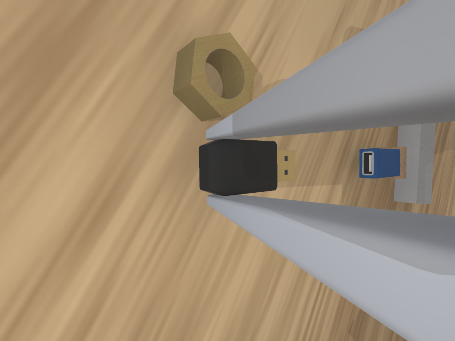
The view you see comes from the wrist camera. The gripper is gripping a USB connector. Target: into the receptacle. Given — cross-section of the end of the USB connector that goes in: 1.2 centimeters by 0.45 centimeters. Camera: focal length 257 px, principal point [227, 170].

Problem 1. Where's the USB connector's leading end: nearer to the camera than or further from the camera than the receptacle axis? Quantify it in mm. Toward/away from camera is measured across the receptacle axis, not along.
3.1 mm nearer
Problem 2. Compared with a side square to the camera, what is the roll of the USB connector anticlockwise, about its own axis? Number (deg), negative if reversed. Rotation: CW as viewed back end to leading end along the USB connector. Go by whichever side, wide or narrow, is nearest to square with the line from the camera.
-2
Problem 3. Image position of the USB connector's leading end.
[291, 165]
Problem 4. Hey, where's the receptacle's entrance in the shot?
[367, 163]
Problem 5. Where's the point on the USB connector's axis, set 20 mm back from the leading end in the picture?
[254, 166]
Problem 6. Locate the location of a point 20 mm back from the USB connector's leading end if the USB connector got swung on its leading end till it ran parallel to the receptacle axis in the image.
[254, 166]
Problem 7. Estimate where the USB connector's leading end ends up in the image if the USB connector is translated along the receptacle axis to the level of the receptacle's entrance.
[373, 162]
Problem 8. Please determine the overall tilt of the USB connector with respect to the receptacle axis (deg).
0
